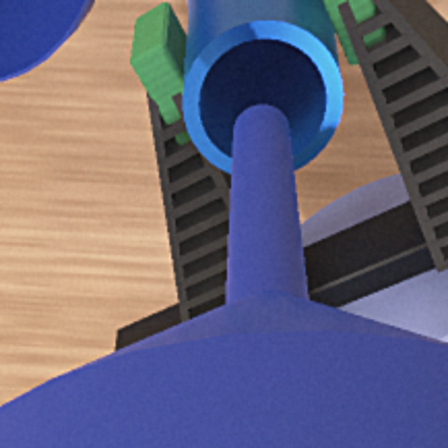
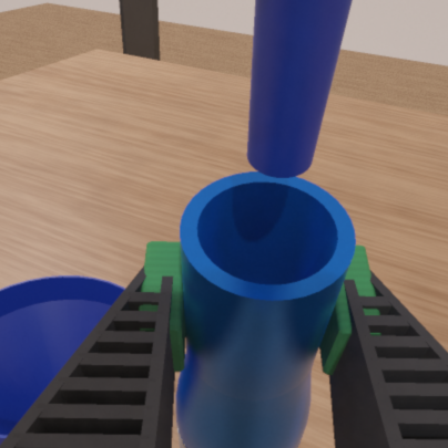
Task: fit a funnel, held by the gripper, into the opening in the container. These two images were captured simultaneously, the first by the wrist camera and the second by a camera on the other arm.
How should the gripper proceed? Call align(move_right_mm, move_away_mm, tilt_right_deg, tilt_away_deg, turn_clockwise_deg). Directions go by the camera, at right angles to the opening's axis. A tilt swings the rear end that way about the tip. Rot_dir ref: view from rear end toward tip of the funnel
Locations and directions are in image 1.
align(0.3, 1.8, 0, 0, 0)
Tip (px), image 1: (261, 132)
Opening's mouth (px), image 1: (262, 105)
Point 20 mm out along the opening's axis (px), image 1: (265, 187)
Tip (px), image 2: (279, 156)
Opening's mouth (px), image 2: (267, 229)
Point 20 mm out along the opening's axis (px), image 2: (288, 83)
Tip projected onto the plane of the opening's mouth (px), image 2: (270, 219)
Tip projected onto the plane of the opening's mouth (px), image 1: (260, 92)
